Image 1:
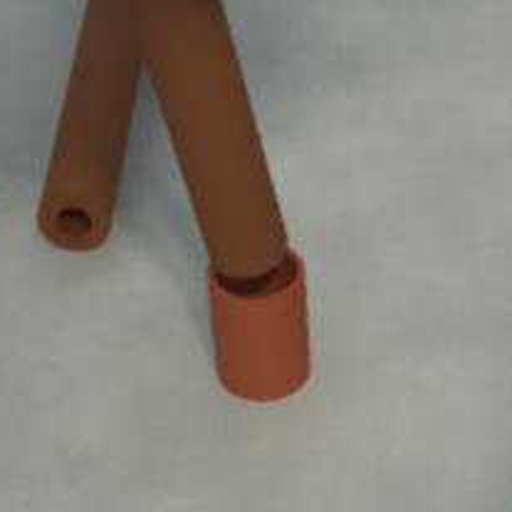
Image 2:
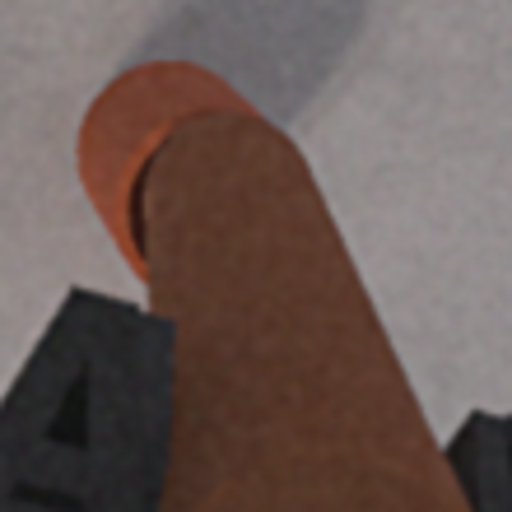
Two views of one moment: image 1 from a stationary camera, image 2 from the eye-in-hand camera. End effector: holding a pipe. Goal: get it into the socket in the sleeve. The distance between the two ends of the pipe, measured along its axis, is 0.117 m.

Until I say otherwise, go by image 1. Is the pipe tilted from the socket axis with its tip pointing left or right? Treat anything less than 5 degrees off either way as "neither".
Right
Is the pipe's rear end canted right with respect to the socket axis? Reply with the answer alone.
No
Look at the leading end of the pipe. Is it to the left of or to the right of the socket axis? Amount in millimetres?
Left, 1.0 mm
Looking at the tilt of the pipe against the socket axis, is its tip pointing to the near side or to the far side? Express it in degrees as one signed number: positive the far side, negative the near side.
4
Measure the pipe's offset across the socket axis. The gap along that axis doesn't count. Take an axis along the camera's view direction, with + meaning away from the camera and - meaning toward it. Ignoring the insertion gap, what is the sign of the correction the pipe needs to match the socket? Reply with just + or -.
-
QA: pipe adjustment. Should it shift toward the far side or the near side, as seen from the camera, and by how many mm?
Near side, 2.0 mm
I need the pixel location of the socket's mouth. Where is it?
[255, 271]
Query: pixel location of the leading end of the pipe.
[248, 248]
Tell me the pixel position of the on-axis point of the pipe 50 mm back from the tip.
[188, 47]
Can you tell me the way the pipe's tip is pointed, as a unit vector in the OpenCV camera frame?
[0.17, 0.57, 0.80]
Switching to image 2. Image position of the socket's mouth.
[212, 208]
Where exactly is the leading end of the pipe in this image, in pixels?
[230, 196]
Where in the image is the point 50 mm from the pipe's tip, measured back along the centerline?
[256, 310]
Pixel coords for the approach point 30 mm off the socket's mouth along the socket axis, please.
[279, 293]
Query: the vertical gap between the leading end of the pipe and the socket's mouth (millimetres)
4.1 mm
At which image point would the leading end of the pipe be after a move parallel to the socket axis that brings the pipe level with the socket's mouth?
[221, 186]
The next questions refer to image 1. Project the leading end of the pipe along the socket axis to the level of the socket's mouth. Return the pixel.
[250, 265]
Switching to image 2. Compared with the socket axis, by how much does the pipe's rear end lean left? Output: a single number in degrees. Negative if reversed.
9
